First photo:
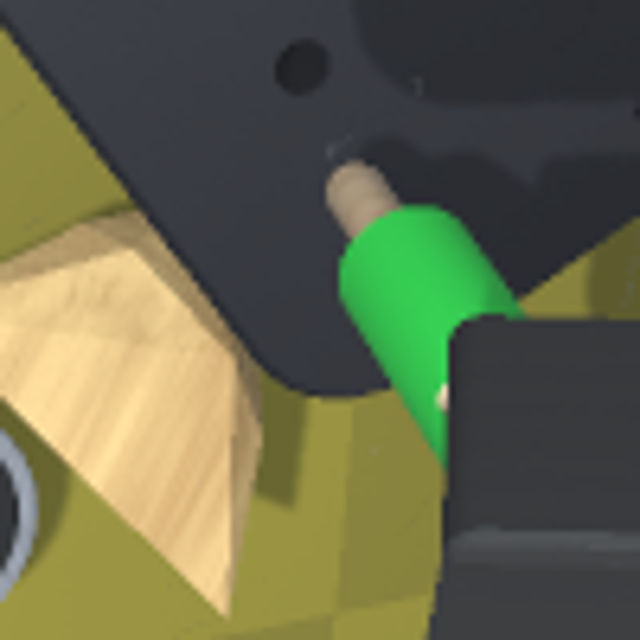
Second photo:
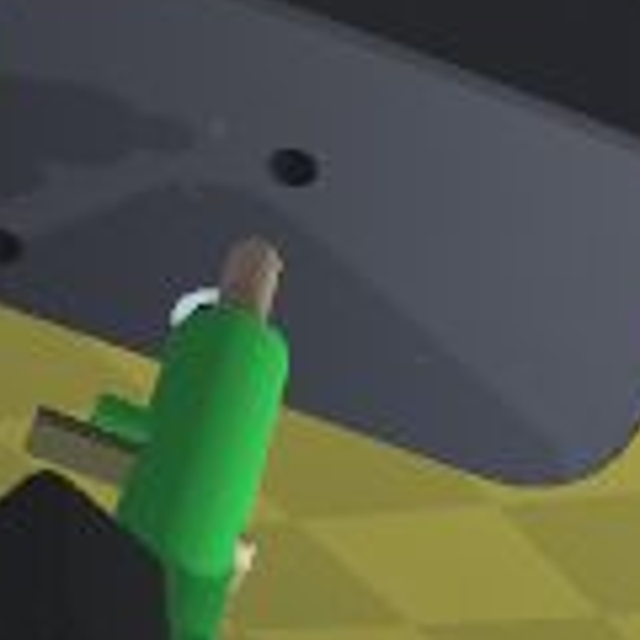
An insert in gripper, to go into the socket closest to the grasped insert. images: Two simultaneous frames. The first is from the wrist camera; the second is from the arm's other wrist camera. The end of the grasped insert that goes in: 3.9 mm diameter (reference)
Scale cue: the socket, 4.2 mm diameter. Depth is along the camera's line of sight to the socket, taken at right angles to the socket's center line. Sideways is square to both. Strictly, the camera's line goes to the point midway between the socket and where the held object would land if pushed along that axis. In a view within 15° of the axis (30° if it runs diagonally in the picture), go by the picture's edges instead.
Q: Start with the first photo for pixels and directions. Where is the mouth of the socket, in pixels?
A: (302, 67)

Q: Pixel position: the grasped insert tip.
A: (348, 181)

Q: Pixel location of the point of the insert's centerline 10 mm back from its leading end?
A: (399, 258)

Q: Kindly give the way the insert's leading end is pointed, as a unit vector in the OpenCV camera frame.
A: [-0.32, -0.50, 0.80]

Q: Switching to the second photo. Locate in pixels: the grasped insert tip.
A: (257, 251)

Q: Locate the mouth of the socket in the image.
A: (292, 167)

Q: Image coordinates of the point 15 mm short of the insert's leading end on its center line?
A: (218, 388)

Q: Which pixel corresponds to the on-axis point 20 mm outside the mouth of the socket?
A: (249, 344)

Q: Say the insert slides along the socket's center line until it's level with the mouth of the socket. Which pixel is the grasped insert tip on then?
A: (284, 142)

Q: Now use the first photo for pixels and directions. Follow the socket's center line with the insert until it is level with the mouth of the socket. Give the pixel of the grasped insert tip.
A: (286, 101)

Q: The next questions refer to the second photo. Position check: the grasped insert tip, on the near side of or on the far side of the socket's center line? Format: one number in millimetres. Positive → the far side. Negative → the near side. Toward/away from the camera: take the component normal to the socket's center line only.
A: -2.5

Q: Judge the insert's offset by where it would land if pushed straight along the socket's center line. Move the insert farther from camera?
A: Yes

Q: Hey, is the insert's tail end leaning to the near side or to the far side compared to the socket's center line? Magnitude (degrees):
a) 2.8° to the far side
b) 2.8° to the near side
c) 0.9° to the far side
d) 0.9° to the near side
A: b

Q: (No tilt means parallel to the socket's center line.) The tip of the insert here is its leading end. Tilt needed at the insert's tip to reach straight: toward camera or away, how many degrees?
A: Toward, 2.8°

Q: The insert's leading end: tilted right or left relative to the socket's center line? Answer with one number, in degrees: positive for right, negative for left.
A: 1.1

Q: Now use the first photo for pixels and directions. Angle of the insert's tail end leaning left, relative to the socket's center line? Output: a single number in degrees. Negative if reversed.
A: 2.7

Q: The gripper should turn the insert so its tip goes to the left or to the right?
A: So the tip goes to the left.
